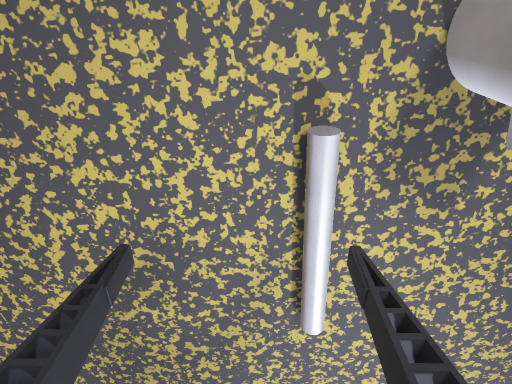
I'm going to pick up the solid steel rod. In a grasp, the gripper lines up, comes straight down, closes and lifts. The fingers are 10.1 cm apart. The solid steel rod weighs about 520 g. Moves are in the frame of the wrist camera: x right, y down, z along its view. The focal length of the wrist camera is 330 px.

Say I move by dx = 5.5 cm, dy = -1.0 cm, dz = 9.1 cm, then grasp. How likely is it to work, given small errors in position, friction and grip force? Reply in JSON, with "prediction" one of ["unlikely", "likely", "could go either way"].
{"prediction": "could go either way"}

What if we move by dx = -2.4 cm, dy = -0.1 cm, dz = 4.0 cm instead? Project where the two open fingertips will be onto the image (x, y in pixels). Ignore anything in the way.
(116, 239) and (287, 240)

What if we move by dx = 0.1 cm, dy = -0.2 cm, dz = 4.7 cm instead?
(163, 236) and (328, 237)

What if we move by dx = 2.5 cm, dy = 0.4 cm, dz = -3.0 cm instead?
(169, 279) and (437, 281)

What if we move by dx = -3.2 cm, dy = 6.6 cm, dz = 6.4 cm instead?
(120, 334) and (272, 336)

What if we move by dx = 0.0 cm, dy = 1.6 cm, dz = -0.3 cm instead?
(130, 288) and (349, 290)

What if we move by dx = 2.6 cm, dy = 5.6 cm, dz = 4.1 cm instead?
(202, 334) and (372, 335)

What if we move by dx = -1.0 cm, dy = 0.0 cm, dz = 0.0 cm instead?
(111, 253) and (326, 254)

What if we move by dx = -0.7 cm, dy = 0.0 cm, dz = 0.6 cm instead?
(122, 251) and (329, 252)
